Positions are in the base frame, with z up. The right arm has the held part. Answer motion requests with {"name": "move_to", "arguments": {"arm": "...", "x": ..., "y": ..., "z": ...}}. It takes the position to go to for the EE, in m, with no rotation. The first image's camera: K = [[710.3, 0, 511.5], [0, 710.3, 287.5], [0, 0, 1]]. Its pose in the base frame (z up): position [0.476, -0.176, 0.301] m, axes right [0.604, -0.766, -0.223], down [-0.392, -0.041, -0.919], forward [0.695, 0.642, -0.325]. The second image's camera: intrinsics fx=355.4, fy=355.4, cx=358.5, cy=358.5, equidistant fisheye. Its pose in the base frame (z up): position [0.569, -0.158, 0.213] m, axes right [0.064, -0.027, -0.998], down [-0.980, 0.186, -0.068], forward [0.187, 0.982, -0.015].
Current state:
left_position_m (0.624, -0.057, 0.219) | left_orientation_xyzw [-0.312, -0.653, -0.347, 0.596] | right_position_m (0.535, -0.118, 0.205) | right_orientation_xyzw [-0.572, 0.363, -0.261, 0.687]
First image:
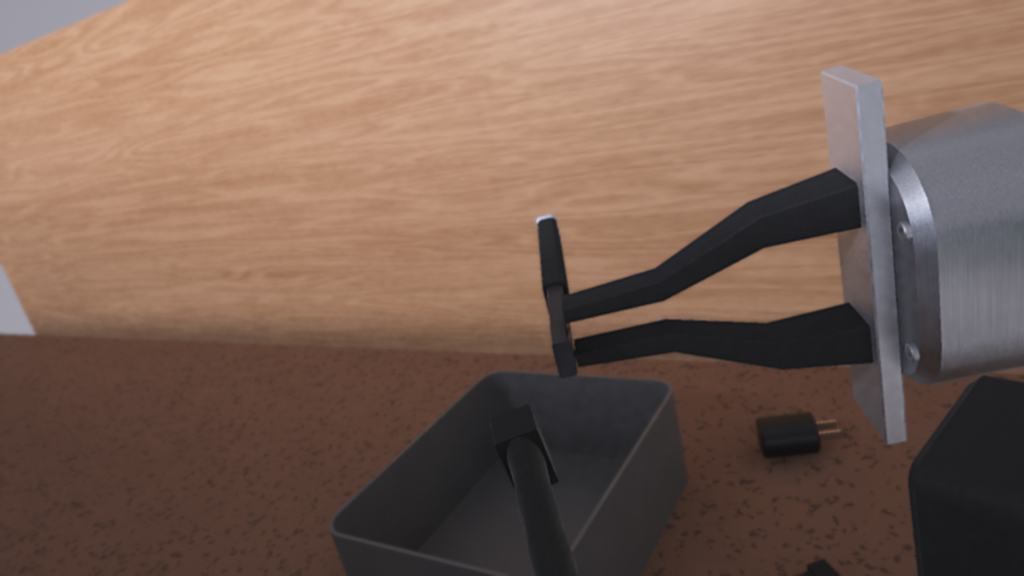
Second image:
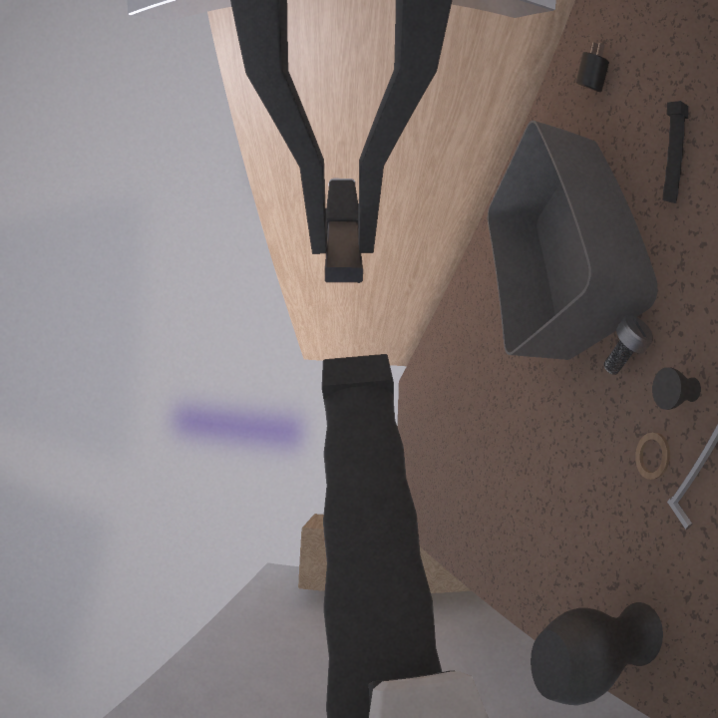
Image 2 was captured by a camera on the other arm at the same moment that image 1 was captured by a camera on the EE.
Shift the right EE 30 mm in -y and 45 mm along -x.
{"name": "move_to", "arguments": {"arm": "right", "x": 0.490, "y": -0.148, "z": 0.205}}
